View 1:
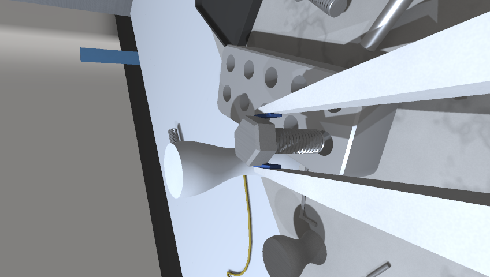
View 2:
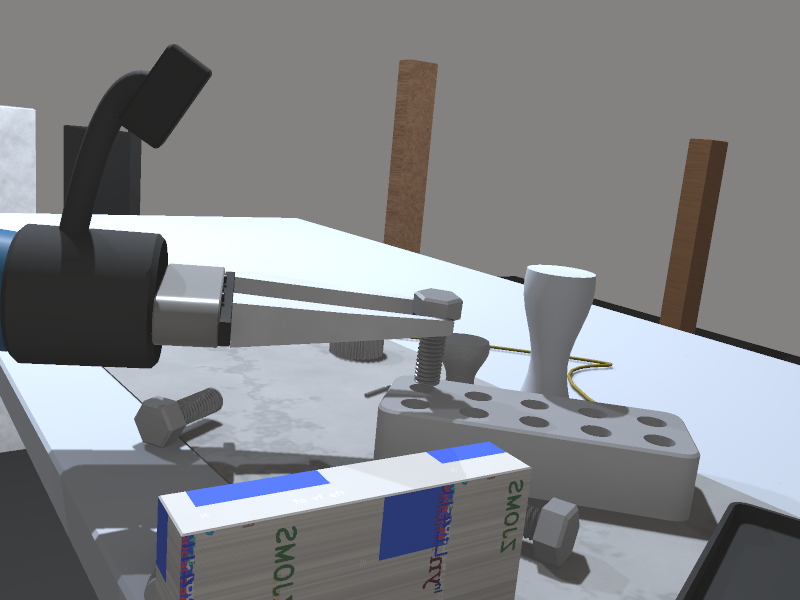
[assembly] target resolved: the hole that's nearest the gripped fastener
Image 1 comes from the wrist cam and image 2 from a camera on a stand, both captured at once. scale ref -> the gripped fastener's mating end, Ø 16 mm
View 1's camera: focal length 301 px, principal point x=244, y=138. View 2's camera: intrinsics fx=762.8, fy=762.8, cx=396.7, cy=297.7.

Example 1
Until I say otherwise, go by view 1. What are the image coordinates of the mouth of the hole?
x=323, y=143

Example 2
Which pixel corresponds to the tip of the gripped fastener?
x=316, y=141

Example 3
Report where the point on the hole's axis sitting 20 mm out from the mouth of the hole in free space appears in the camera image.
x=300, y=145

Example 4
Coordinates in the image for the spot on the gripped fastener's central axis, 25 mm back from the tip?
x=286, y=141

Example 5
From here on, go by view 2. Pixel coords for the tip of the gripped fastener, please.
x=426, y=381

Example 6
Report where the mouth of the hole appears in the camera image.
x=423, y=388

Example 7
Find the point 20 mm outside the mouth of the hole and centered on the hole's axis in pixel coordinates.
x=426, y=356

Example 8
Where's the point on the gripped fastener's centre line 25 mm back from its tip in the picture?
x=432, y=342

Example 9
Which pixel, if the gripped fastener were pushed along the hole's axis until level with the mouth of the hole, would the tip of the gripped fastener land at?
x=425, y=389

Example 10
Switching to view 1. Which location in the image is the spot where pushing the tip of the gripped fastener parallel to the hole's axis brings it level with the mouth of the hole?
x=321, y=140

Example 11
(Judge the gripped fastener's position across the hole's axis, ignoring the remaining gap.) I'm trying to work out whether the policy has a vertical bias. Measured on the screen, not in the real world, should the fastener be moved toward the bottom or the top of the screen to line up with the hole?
Bottom

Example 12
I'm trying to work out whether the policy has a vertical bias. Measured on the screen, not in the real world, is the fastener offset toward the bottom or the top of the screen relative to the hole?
Top

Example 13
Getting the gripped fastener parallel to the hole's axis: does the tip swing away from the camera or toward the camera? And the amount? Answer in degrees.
away, 0.4°

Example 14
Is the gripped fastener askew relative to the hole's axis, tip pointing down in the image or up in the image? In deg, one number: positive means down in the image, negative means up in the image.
5.0

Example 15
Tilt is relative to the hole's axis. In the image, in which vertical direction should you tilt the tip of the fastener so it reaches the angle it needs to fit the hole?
Up

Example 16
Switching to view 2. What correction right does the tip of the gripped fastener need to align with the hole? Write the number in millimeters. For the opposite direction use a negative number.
-1.6

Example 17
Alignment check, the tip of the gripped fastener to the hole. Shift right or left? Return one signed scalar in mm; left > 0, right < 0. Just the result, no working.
1.6
